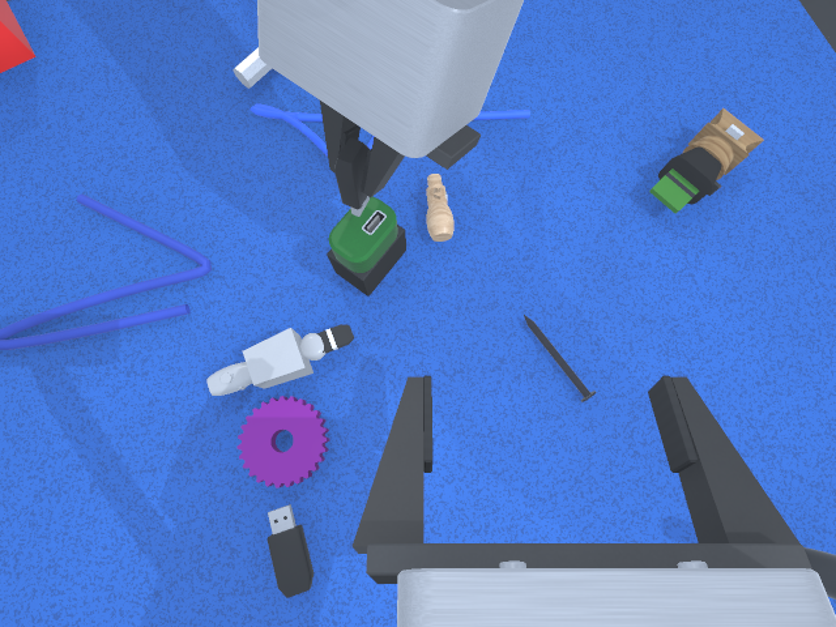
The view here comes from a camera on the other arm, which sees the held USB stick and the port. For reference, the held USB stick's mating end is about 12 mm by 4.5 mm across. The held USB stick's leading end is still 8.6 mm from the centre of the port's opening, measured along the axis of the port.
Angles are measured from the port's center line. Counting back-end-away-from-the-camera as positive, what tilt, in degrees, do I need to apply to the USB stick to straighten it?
-5 degrees
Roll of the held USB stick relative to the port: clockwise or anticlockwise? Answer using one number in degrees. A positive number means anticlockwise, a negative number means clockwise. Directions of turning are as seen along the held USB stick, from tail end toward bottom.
12
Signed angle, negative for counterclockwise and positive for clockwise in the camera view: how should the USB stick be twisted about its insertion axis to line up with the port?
12°
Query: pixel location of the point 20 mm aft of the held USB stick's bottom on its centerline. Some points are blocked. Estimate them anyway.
x=356, y=183
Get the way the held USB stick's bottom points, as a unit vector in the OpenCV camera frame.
[-0.02, 0.33, 0.94]
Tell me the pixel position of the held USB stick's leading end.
x=360, y=206
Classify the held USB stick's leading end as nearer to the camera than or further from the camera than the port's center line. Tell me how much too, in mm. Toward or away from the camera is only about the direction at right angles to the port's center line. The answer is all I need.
5.9 mm further
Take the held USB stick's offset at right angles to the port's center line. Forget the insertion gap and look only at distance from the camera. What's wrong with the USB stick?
Too far from the camera.
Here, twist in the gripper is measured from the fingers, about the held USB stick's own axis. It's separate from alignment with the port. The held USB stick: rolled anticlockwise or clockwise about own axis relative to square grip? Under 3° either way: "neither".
Anticlockwise
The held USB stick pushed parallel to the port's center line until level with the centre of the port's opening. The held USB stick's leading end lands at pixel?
x=362, y=214
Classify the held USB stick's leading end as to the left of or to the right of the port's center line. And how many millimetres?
5.2 mm left
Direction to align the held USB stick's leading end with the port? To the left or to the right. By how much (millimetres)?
5.2 mm right
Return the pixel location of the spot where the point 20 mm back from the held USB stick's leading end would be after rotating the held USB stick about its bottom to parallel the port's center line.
x=356, y=186
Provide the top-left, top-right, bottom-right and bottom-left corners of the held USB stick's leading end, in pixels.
x=362, y=196, x=369, y=199, x=359, y=217, x=351, y=214
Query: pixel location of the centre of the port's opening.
x=374, y=222
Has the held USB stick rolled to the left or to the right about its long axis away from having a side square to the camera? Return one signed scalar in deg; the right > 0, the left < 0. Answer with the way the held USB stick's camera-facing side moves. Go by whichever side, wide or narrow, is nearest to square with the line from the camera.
-36
